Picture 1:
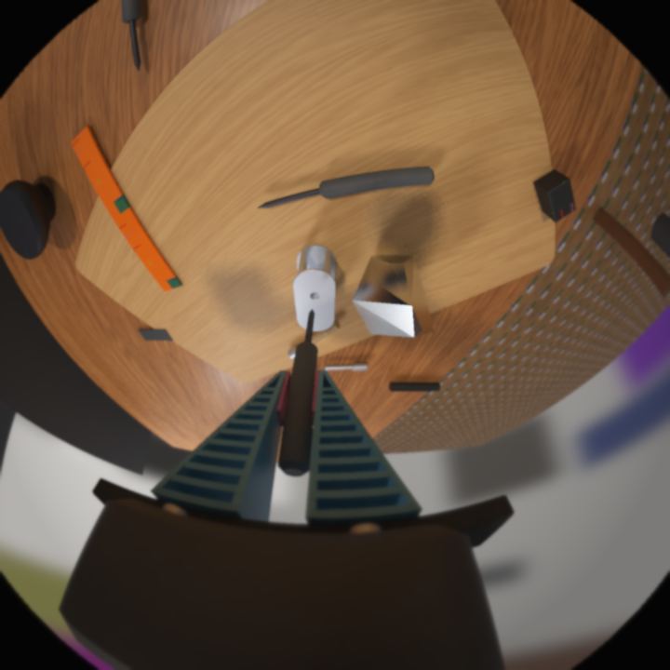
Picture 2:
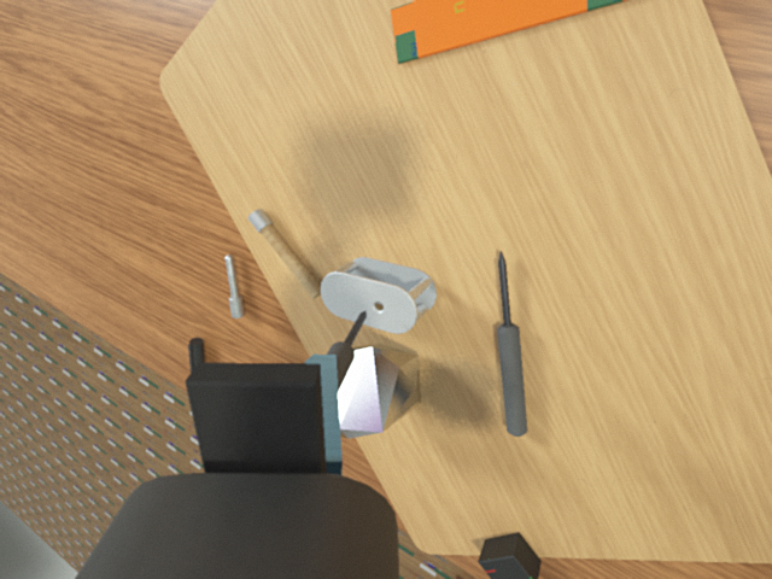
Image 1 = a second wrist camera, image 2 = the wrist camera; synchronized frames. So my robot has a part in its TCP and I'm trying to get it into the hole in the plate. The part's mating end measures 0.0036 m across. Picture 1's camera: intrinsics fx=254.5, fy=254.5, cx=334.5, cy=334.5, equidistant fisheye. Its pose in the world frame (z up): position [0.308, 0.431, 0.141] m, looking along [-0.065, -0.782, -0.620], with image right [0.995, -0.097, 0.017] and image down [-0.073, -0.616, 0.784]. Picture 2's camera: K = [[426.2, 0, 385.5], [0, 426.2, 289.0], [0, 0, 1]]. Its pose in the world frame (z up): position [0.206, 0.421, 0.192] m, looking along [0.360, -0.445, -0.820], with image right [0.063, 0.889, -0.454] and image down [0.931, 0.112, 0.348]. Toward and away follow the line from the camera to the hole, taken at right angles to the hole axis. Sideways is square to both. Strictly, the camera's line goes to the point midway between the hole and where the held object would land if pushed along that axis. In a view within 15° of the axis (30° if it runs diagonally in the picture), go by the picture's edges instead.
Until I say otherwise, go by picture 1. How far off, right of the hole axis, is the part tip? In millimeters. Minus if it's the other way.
-1.1

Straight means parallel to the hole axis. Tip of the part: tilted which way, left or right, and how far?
2° to the right

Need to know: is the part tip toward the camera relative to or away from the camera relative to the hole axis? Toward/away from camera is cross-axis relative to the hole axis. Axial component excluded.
away

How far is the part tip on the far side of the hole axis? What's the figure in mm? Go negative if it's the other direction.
2.0

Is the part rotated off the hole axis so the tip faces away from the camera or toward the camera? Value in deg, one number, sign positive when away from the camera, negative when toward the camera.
16

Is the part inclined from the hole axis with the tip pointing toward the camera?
no

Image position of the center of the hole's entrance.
(314, 296)

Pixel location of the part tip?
(312, 309)

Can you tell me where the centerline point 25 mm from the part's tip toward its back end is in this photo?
(309, 333)

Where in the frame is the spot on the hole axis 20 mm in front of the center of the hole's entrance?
(313, 320)

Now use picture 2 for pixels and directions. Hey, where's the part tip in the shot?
(365, 310)

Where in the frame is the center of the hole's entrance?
(378, 306)

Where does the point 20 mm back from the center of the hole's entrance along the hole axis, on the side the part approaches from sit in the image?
(357, 323)

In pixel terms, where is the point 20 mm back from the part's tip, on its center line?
(354, 330)

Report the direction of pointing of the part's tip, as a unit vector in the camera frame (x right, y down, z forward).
[0.19, -0.38, 0.90]

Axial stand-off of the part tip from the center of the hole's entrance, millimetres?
9.1 mm

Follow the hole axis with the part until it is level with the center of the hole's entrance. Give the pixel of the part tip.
(374, 303)

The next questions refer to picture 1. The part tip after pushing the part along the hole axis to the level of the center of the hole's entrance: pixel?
(313, 298)
